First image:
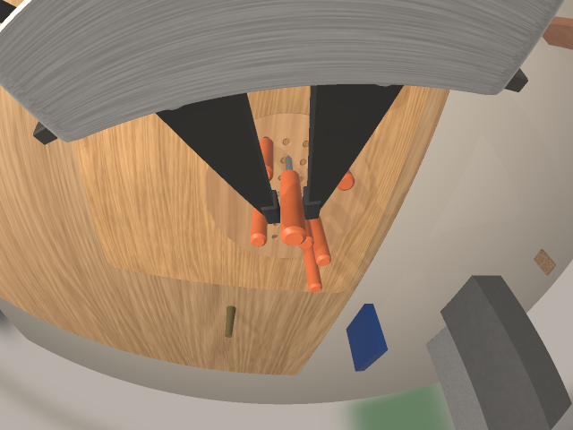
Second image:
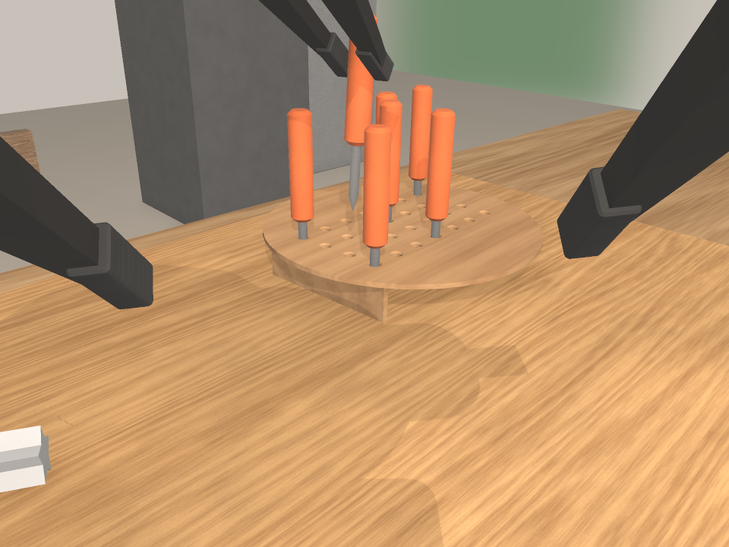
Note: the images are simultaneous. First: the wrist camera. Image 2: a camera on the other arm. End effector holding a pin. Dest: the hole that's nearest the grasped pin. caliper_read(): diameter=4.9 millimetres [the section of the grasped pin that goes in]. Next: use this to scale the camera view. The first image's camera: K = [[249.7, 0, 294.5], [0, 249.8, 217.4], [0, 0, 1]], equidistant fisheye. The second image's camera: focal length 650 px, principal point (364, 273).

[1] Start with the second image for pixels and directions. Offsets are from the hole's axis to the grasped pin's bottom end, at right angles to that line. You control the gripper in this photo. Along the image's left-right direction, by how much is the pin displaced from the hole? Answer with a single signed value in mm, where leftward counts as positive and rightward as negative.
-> -2 mm
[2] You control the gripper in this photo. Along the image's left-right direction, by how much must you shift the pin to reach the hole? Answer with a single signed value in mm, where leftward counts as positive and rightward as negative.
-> +2 mm
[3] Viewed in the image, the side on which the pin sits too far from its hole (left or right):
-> Right
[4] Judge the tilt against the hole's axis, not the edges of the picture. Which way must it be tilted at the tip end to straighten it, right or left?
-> right
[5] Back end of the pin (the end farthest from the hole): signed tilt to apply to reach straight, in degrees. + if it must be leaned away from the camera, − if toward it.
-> -2°
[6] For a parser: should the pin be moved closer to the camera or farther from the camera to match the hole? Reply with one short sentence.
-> It should be moved closer to the camera.
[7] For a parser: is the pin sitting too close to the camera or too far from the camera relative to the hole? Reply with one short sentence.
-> It is too far from the camera.
